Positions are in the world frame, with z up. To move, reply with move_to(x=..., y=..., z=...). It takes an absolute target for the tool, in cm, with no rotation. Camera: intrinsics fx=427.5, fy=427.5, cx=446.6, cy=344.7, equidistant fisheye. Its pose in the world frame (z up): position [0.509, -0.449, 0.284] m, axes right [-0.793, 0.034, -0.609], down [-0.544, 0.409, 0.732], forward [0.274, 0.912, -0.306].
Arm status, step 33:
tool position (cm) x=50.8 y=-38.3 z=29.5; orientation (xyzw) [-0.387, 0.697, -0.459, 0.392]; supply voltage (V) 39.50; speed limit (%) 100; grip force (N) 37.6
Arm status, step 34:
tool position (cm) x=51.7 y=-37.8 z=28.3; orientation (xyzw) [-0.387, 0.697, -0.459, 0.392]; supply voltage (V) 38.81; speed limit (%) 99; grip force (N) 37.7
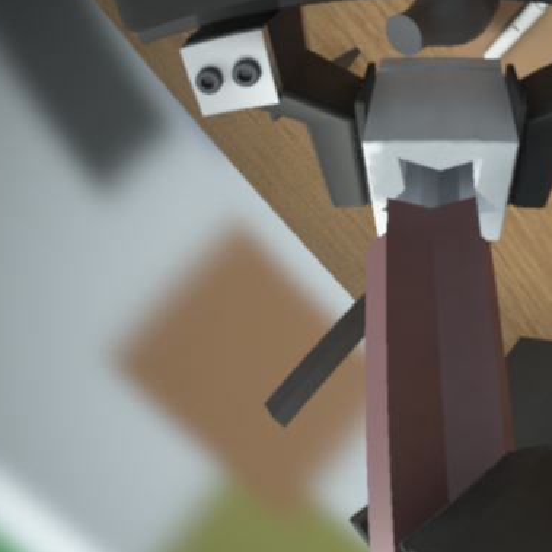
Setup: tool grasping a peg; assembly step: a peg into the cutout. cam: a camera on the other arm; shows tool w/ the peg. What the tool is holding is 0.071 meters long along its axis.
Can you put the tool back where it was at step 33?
move_to(x=50.8, y=-38.3, z=29.5)
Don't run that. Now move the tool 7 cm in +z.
move_to(x=51.7, y=-37.8, z=35.3)
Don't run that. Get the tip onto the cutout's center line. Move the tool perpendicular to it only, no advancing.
move_to(x=51.5, y=-37.8, z=28.2)
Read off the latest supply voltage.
38.81 V
